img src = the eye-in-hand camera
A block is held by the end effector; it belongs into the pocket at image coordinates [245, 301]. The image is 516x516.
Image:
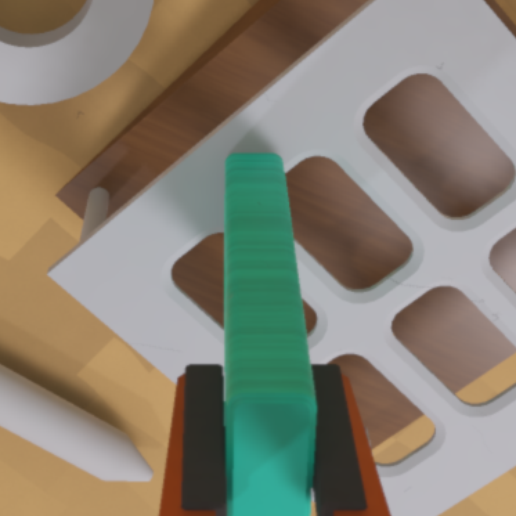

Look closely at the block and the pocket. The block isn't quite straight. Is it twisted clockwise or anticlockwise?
clockwise
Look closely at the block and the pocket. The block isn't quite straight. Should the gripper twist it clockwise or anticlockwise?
anticlockwise
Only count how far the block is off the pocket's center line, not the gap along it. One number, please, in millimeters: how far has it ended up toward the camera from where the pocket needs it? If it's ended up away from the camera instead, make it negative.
+21.9 mm
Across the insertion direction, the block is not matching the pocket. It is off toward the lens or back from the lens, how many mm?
Toward the lens, 21.9 mm.
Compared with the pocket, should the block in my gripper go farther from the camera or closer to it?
It should go farther from the camera.
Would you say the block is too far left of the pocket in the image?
No
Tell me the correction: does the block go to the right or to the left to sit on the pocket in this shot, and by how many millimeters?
To the left, 3.1 millimeters
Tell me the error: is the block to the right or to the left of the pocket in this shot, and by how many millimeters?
To the right, 3.1 millimeters
